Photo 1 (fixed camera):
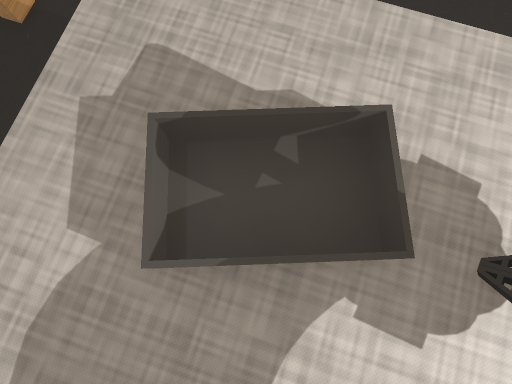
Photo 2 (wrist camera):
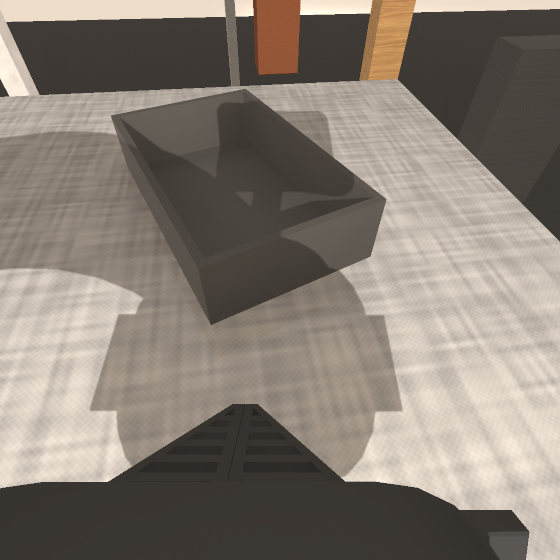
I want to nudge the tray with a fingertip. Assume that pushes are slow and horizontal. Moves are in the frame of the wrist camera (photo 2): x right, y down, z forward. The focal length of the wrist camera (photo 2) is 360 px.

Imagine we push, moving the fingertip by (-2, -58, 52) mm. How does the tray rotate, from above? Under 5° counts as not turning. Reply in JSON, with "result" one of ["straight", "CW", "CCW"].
{"result": "straight"}
